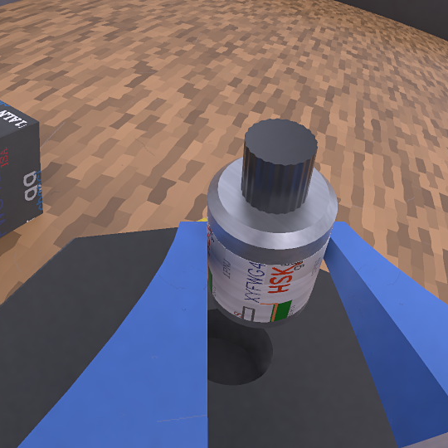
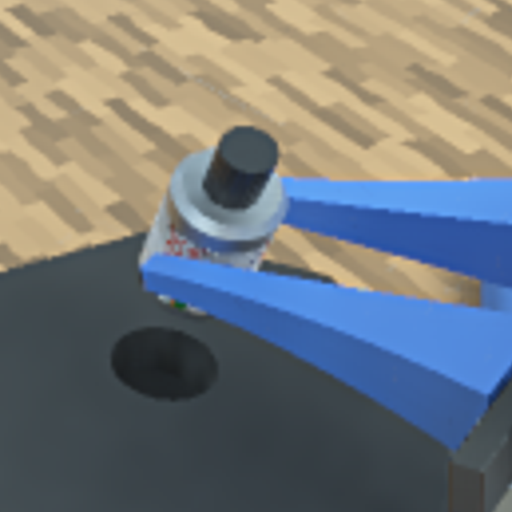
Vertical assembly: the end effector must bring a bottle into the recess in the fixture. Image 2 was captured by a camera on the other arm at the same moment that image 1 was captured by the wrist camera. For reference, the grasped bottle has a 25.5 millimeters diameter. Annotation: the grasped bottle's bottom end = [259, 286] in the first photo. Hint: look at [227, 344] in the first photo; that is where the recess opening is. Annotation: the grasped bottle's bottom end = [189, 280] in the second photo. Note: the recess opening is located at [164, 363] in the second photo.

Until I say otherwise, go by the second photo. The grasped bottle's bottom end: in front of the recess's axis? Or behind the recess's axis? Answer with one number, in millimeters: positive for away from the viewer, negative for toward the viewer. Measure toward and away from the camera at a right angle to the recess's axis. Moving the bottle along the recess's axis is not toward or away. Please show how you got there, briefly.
The second photo: lower end at [189, 280], recess at [164, 363]
The first photo: lower end at [259, 286], recess at [227, 344]
Let g be the gap along the axis, d the offset away from the second photo's camera, and s the offset to the right in the second photo
s ≈ 0.9 mm
In the second photo it looks 20.4 mm out along the axis: 0.75 g + 0.66 d = 20.4
In the first photo it looks 2.8 mm across the axis (right is positive): 0.76 d + 0.65 s = 2.8
Solving: g = 24.6 mm, d = 2.9 mm
Answer: 2.9
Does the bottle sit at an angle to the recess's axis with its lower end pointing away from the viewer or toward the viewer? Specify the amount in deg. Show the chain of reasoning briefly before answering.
If it were straight, the bottle would be seen about 52° from end-on
It's seen about 39° from end-on
Its top leans 52 - 39 = 13° toward the viewer, so its lower end points away from the viewer
Answer: away, 13°
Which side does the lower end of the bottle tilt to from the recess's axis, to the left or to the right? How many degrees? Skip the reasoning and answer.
left, 6°
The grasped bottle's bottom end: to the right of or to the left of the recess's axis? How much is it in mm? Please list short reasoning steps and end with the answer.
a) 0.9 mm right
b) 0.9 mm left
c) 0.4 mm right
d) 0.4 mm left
Lower end at [189, 280], recess at [164, 363]
Gap along the axis ≈ 24.7 mm
Pushed straight in, it lands at [169, 356]
Its miss has a component of 3.5 px to the right
Scale that way ≈ 4.02 px/mm
Offset = 3.5 / 4.02 = 0.9 mm
Answer: a
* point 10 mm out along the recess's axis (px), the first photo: [234, 323]
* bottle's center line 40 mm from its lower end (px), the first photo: [277, 166]
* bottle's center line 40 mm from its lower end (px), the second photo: [240, 169]
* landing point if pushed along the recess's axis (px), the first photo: [237, 344]
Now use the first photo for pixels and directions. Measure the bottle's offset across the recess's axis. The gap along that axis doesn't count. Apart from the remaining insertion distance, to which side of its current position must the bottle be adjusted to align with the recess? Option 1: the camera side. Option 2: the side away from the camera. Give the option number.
1
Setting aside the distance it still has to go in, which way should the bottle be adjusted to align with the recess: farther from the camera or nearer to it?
Nearer
